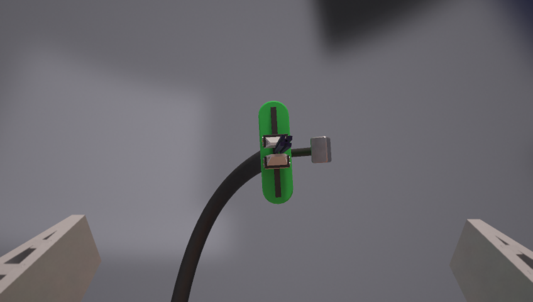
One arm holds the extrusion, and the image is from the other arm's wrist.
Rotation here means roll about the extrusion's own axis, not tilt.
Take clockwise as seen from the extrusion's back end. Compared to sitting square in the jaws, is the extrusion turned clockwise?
no
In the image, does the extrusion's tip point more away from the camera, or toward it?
toward
